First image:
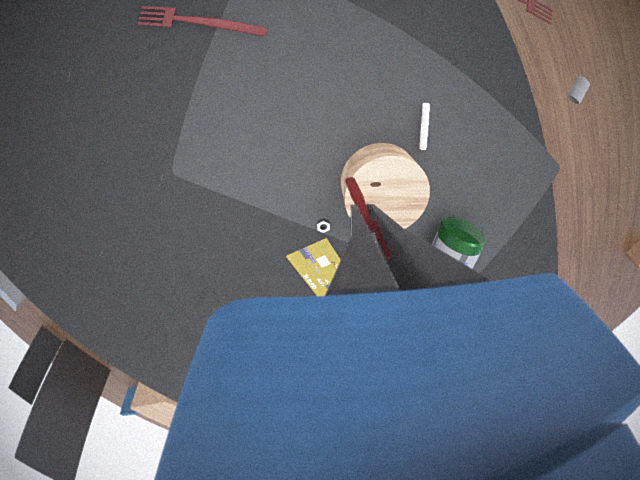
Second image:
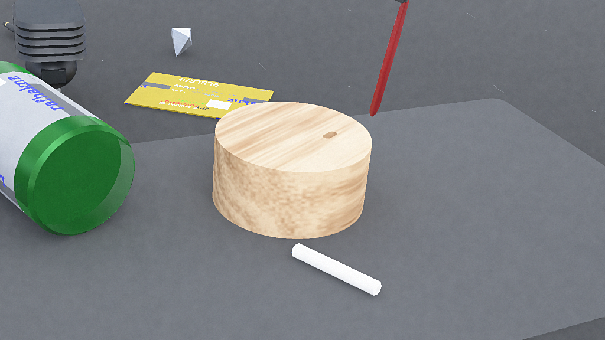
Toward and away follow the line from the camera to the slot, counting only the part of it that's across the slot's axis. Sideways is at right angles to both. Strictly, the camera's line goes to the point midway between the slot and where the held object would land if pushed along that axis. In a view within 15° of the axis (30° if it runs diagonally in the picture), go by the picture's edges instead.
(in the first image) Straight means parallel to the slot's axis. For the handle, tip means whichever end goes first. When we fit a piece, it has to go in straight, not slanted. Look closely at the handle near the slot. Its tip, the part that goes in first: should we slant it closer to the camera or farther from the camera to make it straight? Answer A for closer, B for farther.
A

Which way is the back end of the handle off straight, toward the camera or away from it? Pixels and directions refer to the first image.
Toward the camera, by 8°.

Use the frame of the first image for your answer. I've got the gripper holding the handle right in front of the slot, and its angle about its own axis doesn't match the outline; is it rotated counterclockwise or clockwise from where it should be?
It's rotated 9° counterclockwise from where it should be.

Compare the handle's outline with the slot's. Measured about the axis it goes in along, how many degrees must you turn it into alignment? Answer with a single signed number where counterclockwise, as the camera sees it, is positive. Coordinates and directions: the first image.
-9 degrees

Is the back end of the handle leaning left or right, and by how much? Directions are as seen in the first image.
Right, 3°

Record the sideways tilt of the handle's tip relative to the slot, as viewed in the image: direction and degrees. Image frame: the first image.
Left, 3°

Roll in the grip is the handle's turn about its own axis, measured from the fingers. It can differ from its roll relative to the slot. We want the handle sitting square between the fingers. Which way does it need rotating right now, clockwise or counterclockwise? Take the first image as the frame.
It needs rotating clockwise, by 9°.

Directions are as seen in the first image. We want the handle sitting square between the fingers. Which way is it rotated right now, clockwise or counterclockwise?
Right now it's rotated counterclockwise, by 9°.

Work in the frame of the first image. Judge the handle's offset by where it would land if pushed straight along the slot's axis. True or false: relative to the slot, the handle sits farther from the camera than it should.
False

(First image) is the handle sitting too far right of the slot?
no

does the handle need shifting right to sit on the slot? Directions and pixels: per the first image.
yes
